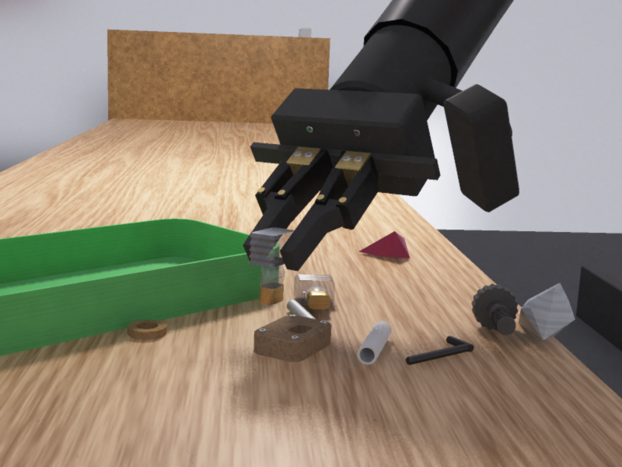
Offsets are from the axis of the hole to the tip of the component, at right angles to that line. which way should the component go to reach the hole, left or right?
right
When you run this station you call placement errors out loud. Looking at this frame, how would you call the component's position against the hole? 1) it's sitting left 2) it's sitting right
1
